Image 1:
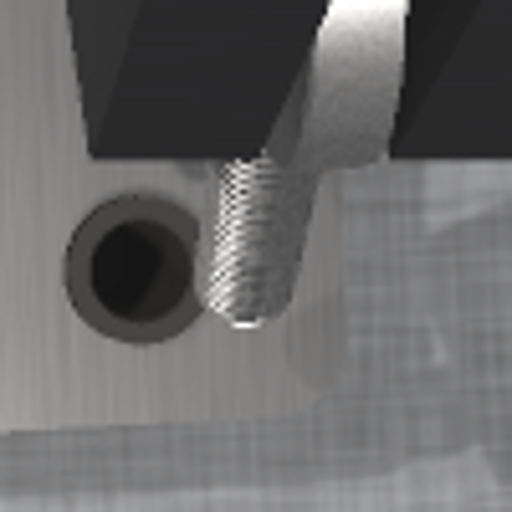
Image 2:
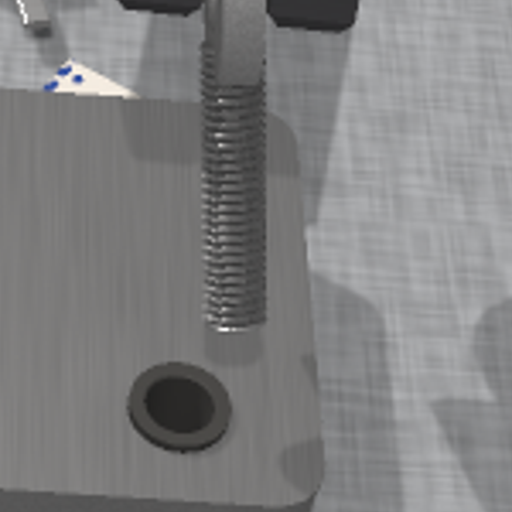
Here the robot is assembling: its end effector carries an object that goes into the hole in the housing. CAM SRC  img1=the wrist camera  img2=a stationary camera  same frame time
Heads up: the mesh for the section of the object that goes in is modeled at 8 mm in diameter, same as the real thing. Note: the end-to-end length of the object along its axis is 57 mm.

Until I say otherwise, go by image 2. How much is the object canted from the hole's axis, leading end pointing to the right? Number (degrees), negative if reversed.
+17

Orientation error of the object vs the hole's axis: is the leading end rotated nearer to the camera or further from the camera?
nearer
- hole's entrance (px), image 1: (141, 270)
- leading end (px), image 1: (243, 285)
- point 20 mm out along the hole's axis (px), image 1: (205, 285)
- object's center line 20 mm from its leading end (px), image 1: (266, 153)
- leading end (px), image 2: (235, 322)
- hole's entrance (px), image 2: (180, 403)
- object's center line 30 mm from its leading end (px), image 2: (232, 83)
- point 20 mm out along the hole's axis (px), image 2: (209, 309)
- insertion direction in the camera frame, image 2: [-0.06, 0.53, 0.85]
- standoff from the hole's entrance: 18.0 mm
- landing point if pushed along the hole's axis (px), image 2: (207, 407)
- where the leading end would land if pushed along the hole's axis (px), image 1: (181, 272)

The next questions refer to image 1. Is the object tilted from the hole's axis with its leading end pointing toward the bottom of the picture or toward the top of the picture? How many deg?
down, 28°

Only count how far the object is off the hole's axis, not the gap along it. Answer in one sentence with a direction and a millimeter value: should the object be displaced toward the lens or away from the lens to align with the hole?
It should be displaced 3.5 mm toward the lens.

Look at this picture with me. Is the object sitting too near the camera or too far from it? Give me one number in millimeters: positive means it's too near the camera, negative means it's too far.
-3.5 mm
